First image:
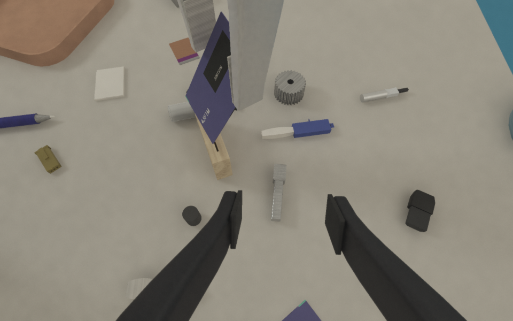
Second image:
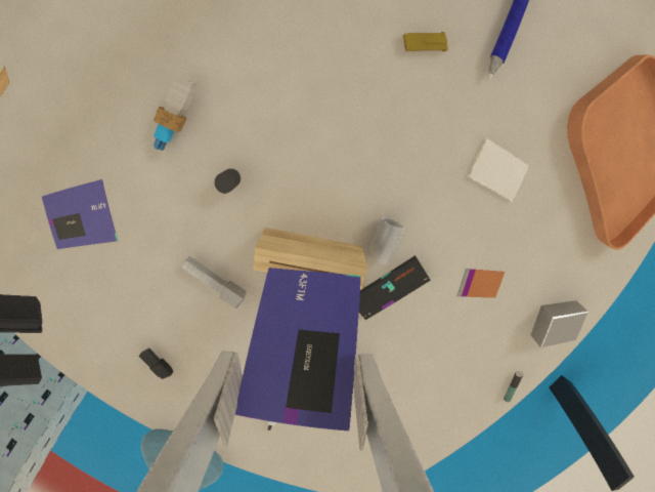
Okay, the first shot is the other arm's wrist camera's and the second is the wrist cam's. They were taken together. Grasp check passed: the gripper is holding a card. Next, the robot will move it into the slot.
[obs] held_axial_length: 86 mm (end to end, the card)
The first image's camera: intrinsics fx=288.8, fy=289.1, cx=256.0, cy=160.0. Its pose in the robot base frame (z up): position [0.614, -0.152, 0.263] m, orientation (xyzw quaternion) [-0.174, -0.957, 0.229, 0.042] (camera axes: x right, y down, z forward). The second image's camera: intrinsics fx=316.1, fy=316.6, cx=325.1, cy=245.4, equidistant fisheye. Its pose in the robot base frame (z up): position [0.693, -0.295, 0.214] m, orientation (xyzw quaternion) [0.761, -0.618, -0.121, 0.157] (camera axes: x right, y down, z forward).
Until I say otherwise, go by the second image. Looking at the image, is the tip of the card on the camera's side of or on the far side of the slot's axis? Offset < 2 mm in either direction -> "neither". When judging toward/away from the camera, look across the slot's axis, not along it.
Camera's side
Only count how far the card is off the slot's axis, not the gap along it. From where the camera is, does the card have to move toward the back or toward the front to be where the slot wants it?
back
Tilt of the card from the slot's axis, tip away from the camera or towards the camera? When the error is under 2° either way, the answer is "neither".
Towards
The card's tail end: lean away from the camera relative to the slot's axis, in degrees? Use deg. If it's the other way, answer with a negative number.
29
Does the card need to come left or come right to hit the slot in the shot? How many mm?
Left, 1 mm
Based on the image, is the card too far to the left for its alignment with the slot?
No
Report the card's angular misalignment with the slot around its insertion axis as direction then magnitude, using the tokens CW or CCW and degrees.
CCW 11
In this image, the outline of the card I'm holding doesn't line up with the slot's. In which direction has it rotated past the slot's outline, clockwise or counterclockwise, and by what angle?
Counterclockwise, 11°.
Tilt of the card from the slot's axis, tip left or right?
Right
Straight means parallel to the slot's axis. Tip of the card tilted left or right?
Right
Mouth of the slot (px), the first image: (209, 127)
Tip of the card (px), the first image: (198, 119)
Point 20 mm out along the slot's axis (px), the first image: (206, 114)
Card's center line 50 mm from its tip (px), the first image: (220, 77)
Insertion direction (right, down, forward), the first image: [0.00, 0.45, 0.89]
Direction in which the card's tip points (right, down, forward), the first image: [-0.46, 0.53, 0.71]
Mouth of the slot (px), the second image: (312, 269)
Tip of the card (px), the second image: (314, 271)
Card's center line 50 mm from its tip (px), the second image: (301, 354)
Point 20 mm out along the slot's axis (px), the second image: (311, 285)
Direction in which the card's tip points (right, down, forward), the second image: [0.11, -0.77, 0.62]
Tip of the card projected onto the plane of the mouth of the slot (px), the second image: (314, 259)
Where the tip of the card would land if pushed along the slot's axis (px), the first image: (201, 129)
